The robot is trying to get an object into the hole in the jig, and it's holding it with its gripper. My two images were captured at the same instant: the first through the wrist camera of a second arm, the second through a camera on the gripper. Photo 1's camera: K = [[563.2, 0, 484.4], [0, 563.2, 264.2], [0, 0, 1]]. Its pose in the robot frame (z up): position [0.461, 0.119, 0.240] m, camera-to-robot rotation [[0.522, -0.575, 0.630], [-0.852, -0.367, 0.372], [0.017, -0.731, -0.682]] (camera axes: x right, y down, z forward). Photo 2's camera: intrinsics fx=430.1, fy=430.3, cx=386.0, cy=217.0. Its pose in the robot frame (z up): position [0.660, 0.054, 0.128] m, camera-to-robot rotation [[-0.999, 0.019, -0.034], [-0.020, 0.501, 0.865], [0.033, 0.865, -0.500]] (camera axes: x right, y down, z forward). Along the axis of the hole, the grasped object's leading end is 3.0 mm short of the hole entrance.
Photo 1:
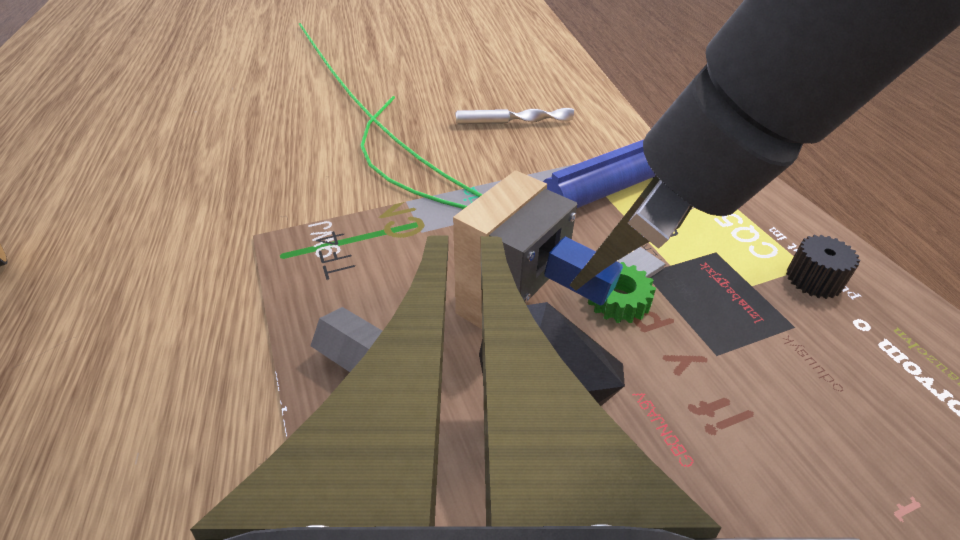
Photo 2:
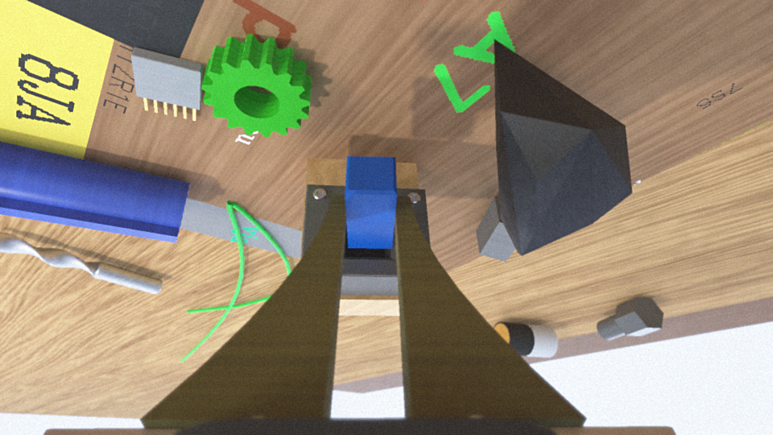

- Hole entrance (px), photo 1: (548, 252)
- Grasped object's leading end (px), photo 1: (553, 255)
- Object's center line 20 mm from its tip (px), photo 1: (588, 273)
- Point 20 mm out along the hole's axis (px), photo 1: (583, 269)
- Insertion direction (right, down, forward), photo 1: [-0.79, -0.43, 0.44]
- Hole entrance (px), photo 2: (368, 235)
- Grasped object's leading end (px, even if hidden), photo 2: (370, 231)
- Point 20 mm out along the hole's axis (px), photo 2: (373, 208)
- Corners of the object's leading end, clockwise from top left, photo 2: (352, 216), (388, 216), (389, 247), (351, 247)
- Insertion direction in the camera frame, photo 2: [-0.12, 0.50, 0.86]
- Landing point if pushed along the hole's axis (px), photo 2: (369, 235)
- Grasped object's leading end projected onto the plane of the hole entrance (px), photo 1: (548, 253)
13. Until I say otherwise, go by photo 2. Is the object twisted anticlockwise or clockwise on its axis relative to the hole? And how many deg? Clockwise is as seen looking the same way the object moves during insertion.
2 degrees clockwise
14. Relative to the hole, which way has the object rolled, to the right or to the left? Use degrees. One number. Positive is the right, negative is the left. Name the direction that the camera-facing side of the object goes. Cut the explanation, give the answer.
-2
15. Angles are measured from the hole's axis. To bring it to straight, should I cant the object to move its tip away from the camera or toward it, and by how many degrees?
Tip away from the camera, 5°
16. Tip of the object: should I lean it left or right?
Left.
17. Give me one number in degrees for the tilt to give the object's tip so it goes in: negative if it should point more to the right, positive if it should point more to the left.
+6°
